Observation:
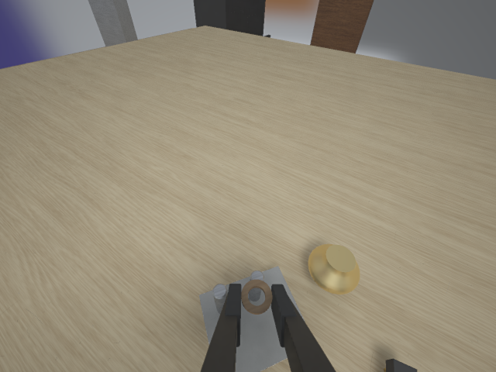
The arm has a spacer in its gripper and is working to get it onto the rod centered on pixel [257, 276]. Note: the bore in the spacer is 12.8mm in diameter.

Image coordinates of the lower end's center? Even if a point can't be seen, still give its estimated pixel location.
(256, 297)
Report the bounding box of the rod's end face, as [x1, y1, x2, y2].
[251, 271, 263, 282]
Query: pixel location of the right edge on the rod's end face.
(263, 277)
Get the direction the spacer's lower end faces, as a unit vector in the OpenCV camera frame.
[-0.03, 0.65, 0.76]
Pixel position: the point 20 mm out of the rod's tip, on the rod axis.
(259, 265)
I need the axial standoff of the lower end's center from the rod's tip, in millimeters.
4.5 mm
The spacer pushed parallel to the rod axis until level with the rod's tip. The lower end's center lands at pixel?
(256, 299)
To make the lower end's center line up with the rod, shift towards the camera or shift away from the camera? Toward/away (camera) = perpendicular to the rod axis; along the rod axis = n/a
away
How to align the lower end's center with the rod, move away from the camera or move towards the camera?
away
